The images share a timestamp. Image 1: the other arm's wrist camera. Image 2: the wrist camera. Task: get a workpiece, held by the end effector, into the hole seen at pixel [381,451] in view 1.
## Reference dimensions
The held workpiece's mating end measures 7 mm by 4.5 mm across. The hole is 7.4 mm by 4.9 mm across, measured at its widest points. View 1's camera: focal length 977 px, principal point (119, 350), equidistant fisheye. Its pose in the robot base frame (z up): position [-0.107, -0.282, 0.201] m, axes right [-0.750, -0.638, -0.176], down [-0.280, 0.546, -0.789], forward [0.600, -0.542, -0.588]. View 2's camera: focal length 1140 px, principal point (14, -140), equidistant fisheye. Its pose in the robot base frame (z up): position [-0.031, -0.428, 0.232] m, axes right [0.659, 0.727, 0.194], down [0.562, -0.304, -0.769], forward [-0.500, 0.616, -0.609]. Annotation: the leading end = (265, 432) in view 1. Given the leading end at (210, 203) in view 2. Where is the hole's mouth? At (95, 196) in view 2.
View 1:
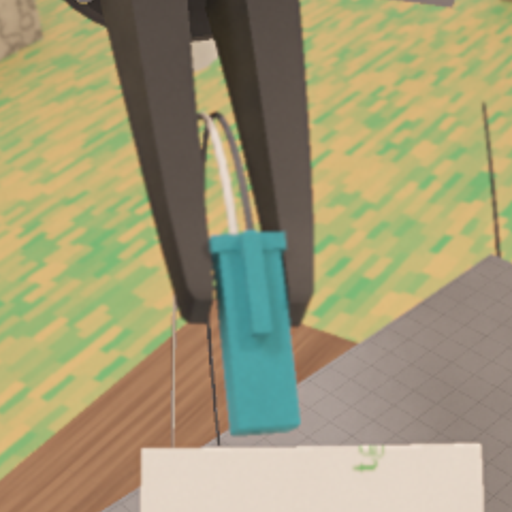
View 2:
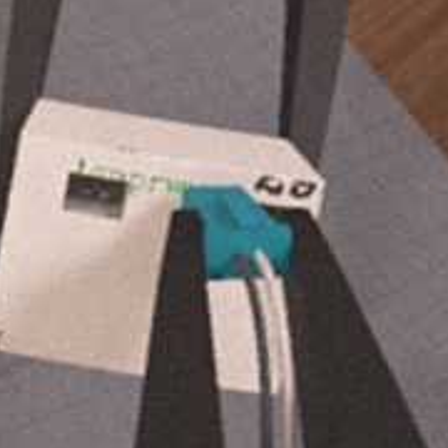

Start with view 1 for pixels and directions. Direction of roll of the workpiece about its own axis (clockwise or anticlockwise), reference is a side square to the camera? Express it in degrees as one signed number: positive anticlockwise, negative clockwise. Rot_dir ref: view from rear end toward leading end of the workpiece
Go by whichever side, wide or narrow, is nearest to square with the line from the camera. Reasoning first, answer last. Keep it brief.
Across its leading end, its midline runs from (234, 434) to (295, 429)
Square to the camera, that would run from (233, 435) to (297, 428)
So it's rolled about 15° anticlockwise
=> 15

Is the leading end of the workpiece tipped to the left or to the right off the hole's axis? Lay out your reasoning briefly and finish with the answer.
Leading end at (265, 432)
20 mm back along its center line: (245, 258)
If it were straight, that would be at (260, 257)
The difference has a component of 15.2 px to the left
At about 8.7 px/mm, that's 15.2 / 8.7 = 1.7 mm
Its rear end leans asin(1.7 / 20) = 5° that way, so its leading end points to the right
=> Right

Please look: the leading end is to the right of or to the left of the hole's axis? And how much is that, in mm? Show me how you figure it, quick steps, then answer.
Leading end at (265, 432), hole at (381, 451)
Gap along the axis ≈ 2.2 mm
Pushed straight in, it lands at (265, 451)
Its miss has a component of 115.8 px to the left
Scale that way ≈ 8.95 px/mm
Offset = 115.8 / 8.95 = 12.9 mm
=> Left, 12.9 mm

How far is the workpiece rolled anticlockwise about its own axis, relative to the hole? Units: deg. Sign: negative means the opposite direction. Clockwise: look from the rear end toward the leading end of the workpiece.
10

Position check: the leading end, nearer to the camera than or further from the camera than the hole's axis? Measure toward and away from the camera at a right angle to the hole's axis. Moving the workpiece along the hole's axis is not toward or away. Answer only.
Nearer
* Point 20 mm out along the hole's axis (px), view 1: (373, 280)
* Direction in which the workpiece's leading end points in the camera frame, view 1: [0.08, 0.97, -0.22]
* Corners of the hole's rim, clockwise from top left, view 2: (68, 171), (130, 181), (122, 220), (61, 210)
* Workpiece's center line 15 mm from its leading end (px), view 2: (234, 236)
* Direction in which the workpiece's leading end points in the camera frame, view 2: [0.00, 0.06, 1.00]
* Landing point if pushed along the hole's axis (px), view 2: (208, 199)
